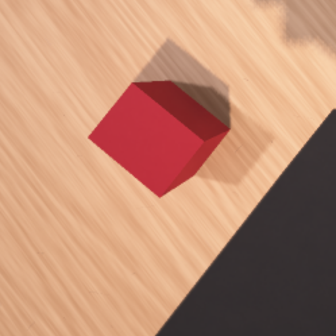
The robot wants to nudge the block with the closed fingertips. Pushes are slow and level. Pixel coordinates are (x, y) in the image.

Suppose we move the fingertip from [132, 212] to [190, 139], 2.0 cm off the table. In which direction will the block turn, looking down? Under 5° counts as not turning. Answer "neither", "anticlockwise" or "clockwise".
anticlockwise
